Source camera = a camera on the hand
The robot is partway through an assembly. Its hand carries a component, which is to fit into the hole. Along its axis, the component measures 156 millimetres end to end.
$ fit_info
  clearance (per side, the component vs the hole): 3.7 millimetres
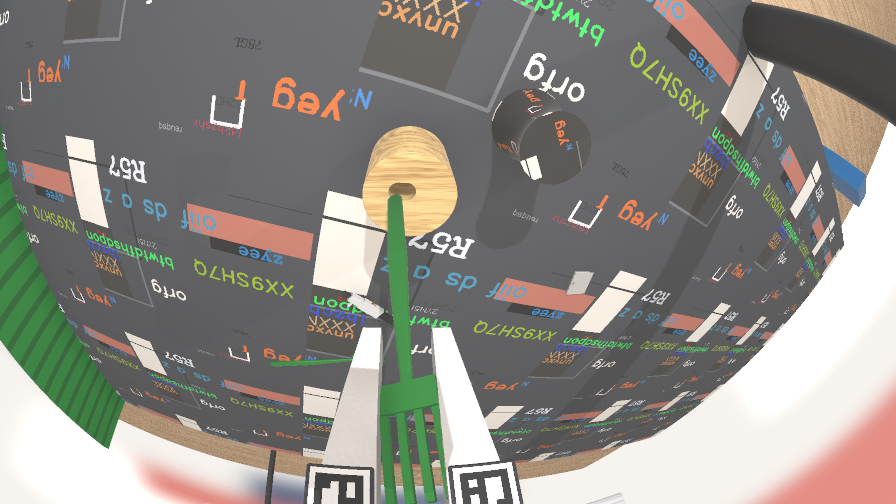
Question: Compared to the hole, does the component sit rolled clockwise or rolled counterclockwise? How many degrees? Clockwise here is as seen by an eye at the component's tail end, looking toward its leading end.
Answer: 19° counterclockwise
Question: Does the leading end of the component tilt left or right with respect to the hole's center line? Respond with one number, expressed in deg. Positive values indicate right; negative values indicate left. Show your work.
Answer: Leading end at x=394, y=196
50 mm back along its center line: x=396, y=248
If it were straight, that would be at x=392, y=248
The difference has a component of 4.6 px right
At about 2.19 px/mm, that's 4.6 / 2.19 = 2.1 mm
Its tail end leans asin(2.1 / 50) = 2° that way, so its leading end points left
Final answer: -2
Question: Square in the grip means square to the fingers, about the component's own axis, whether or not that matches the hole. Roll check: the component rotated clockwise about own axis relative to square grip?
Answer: no
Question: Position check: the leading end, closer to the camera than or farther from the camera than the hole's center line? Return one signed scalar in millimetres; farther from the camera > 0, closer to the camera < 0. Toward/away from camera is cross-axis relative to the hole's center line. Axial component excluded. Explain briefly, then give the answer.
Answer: Leading end at x=394, y=196, hole at x=402, y=191
Gap along the axis ≈ 3.3 mm
Pushed straight in, it lands at x=394, y=193
Its miss has a component of 2.5 px farther from the camera
Scale that way ≈ 1.51 px/mm
Offset = 2.5 / 1.51 = 1.7 mm
Final answer: 1.7
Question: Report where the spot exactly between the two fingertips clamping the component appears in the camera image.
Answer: x=406, y=334
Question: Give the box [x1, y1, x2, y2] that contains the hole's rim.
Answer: [388, 182, 415, 200]
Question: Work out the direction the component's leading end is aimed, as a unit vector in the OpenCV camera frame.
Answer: [-0.16, -0.61, 0.78]
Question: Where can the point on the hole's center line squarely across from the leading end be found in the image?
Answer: x=402, y=194
